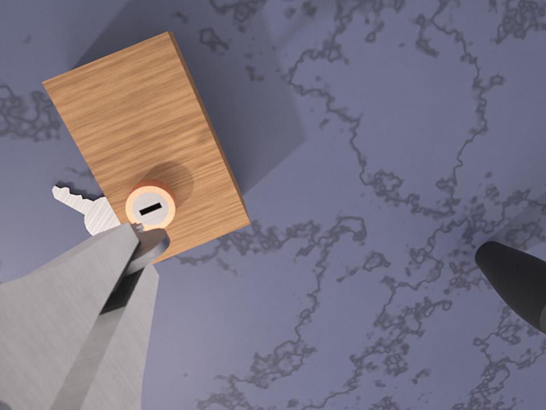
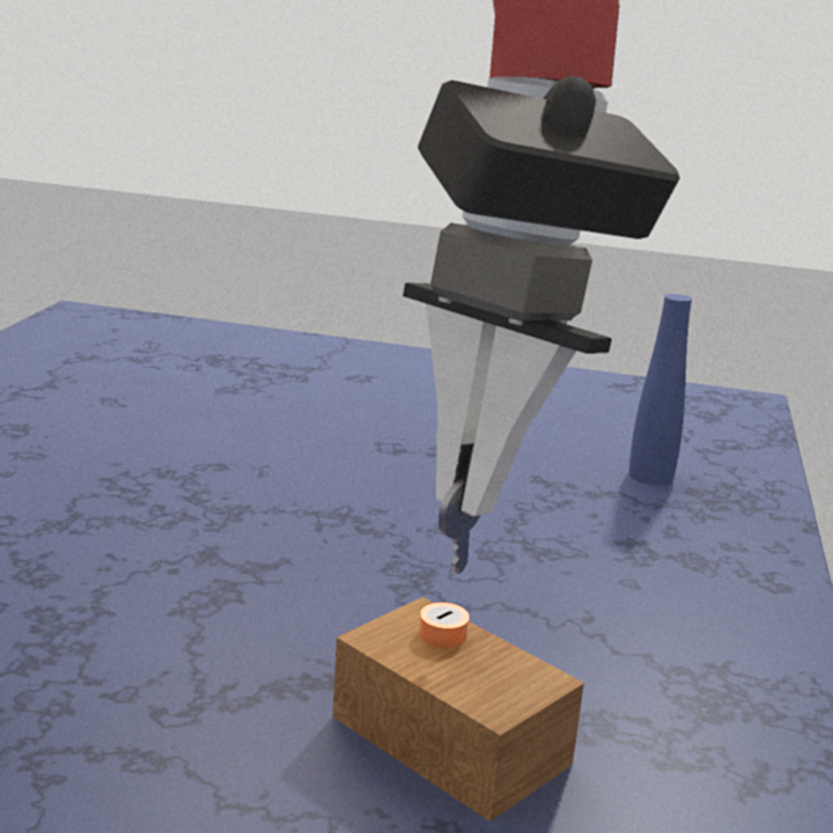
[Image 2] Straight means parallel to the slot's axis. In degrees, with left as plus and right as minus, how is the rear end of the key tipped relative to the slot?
+2°
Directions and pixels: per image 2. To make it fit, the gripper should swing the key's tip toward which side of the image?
Left
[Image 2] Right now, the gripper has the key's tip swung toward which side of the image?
Right
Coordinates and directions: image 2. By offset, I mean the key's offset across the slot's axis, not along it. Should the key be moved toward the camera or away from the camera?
toward the camera
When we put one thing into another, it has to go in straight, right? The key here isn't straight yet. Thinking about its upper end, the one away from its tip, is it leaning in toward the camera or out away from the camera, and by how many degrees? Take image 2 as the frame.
In toward the camera, 8 degrees.
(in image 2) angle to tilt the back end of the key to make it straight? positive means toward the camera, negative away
-8°
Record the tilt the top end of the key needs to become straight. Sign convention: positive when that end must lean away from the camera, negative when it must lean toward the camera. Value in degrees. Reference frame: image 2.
8°
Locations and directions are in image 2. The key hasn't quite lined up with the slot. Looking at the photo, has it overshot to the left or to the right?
It has overshot to the right.
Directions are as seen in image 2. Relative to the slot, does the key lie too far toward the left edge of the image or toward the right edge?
It lies too far toward the right edge.
